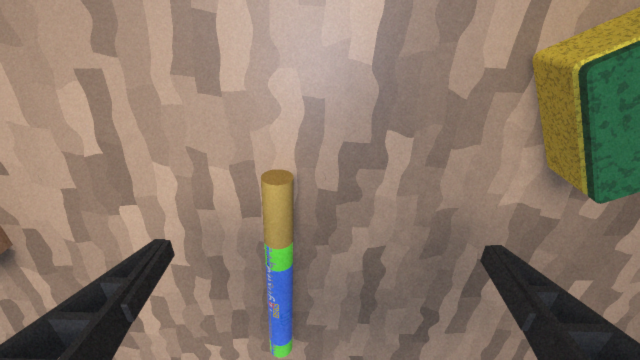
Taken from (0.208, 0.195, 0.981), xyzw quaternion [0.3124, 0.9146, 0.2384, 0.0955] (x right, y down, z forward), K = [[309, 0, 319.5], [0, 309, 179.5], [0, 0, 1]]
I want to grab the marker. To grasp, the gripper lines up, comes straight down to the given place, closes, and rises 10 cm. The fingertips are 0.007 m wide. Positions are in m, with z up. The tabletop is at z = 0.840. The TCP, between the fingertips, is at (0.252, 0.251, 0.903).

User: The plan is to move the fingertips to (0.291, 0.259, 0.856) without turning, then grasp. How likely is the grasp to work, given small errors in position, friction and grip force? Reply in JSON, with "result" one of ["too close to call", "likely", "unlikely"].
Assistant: {"result": "unlikely"}

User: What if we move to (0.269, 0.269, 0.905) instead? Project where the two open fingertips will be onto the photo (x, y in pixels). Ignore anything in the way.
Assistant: (182, 300) and (462, 306)
